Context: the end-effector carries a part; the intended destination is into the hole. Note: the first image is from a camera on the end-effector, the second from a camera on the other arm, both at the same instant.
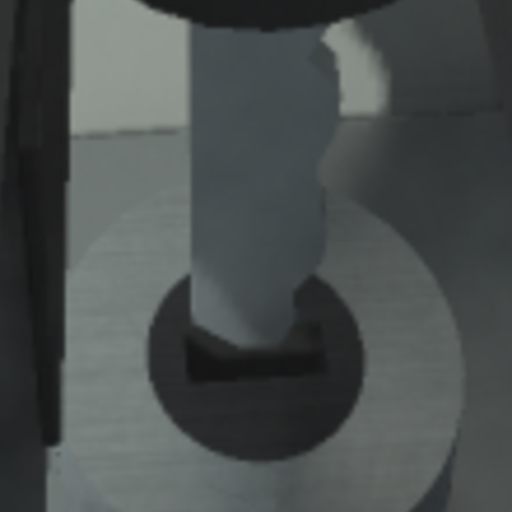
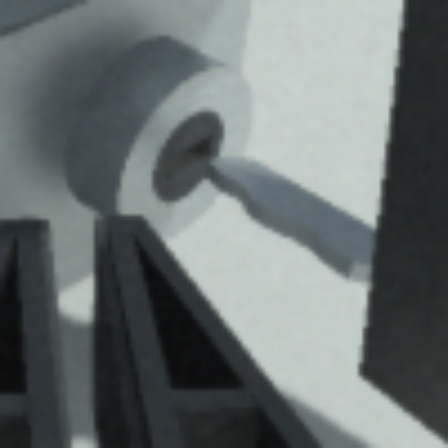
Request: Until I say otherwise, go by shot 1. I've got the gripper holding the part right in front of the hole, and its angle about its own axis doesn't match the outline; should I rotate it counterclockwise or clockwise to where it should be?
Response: Rotate it 3° counterclockwise.

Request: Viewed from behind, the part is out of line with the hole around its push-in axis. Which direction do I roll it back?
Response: Counterclockwise

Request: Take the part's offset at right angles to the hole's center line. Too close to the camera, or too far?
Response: Too close.
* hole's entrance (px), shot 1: [255, 353]
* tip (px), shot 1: [257, 326]
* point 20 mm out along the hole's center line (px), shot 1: [260, 173]
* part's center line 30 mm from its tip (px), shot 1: [266, 25]
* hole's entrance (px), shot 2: [188, 156]
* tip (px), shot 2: [214, 167]
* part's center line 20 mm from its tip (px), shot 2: [334, 237]
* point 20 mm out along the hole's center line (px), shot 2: [303, 225]
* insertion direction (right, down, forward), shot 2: [-0.64, -0.43, 0.64]
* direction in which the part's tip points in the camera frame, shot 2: [-0.64, -0.43, 0.64]
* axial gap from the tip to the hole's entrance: 4.7 mm
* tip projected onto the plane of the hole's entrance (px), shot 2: [189, 152]
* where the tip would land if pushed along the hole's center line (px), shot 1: [256, 365]
